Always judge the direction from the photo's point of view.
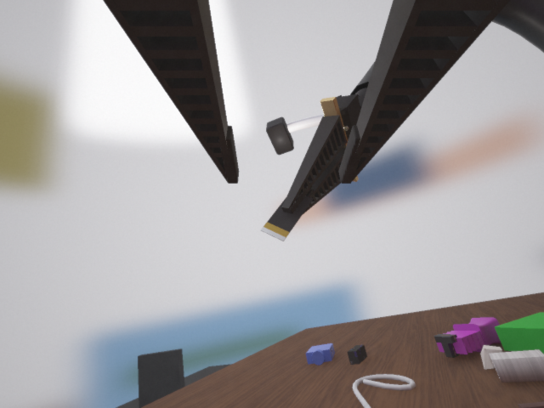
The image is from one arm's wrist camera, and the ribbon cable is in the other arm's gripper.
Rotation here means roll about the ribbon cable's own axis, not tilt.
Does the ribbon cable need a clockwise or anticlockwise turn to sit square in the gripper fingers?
anticlockwise
